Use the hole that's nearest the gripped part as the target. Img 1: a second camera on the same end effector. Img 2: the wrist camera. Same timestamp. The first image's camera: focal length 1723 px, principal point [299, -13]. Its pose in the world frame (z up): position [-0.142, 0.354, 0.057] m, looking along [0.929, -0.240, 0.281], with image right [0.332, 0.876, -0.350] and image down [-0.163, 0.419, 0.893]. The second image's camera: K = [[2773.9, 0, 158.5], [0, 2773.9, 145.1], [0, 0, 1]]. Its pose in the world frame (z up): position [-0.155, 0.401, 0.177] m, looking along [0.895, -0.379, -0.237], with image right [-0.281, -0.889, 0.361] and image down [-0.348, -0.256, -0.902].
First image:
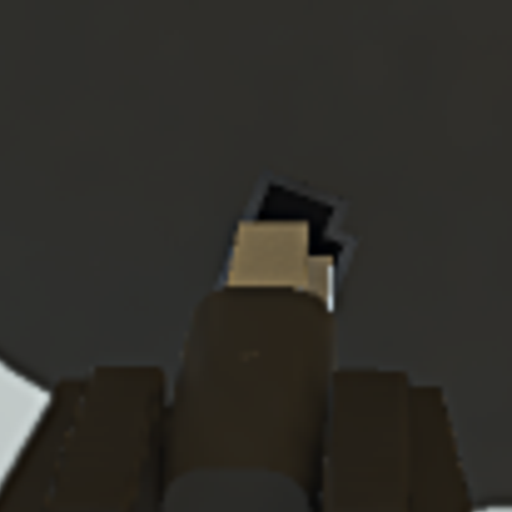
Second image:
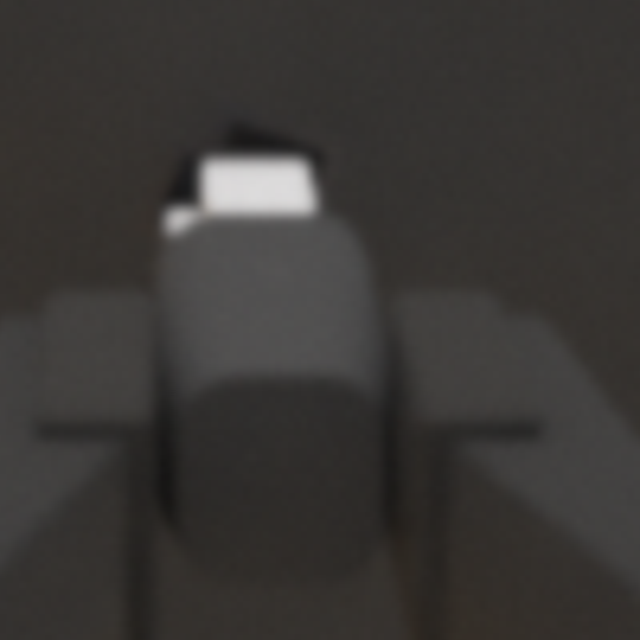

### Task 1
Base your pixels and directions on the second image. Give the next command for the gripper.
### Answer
Roll the gripped part 21 degrees clockwise, as seen from its rear end. Then push it straight in.
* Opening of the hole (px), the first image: [281, 246]
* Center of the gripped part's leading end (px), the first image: [275, 279]
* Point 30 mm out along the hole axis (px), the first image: [246, 395]
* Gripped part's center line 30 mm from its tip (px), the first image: [250, 449]
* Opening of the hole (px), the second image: [247, 215]
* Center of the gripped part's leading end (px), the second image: [253, 246]
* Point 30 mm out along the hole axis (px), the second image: [282, 364]
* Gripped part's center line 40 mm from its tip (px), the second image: [278, 465]
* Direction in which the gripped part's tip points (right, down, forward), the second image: [0.00, -0.25, 0.97]
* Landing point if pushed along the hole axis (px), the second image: [245, 214]
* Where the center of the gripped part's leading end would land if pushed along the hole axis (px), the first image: [282, 247]
